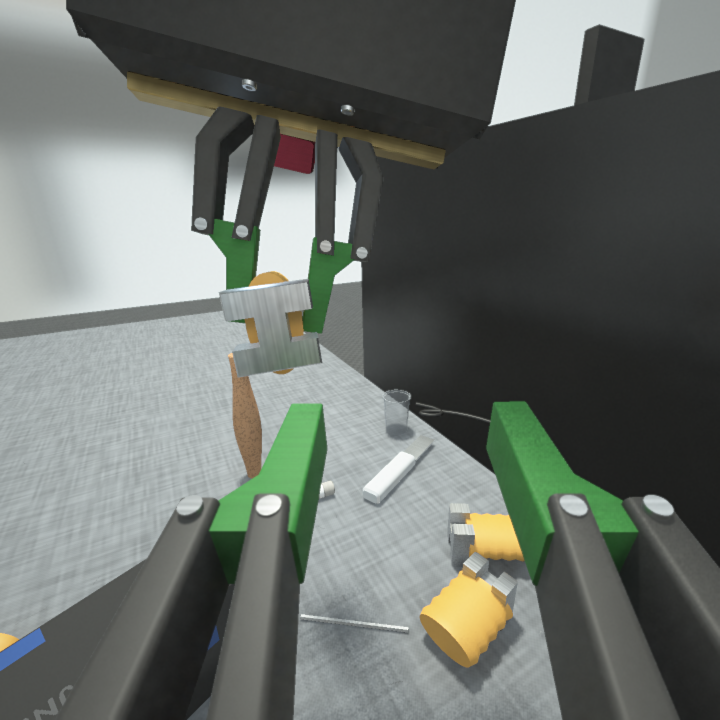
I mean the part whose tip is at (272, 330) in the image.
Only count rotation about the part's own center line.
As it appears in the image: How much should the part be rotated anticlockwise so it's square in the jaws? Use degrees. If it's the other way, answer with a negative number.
-17
